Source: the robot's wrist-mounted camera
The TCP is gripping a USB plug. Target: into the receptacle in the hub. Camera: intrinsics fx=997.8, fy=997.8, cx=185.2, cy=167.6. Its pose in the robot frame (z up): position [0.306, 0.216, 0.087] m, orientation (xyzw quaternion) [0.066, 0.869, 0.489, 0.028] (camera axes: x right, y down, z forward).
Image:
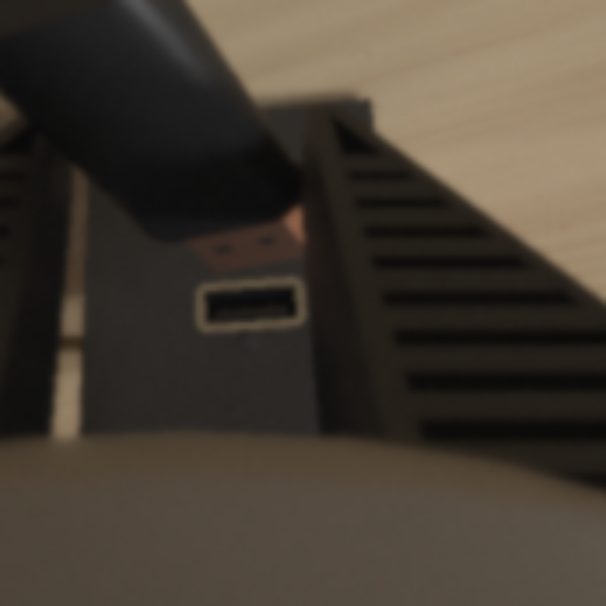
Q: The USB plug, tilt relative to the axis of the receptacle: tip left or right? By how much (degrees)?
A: 16° right
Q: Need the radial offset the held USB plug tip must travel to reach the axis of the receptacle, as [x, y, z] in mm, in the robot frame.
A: [3.0, 0.0, -1.0]
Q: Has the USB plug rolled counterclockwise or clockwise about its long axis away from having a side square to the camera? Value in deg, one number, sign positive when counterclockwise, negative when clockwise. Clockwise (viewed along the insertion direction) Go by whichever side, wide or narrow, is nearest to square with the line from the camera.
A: -34
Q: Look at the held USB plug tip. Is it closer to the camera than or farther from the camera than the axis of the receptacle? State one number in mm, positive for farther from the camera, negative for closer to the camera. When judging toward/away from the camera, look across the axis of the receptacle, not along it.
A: -1.4
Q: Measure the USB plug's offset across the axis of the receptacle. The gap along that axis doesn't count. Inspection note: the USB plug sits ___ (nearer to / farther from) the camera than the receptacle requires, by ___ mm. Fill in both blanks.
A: Nearer to, 1.4 mm
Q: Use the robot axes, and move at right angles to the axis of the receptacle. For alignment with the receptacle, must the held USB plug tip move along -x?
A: no
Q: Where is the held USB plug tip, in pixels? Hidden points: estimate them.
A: (262, 247)
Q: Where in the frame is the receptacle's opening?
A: (250, 304)
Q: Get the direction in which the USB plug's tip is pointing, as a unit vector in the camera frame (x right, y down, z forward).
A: [0.41, 0.46, 0.79]
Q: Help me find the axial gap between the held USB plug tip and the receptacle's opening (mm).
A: 18.7
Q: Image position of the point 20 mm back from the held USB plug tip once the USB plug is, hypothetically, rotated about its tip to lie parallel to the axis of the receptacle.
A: (246, 158)
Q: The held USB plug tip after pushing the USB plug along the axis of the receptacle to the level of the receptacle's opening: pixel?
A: (273, 309)
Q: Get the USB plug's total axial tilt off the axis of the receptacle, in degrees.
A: 16
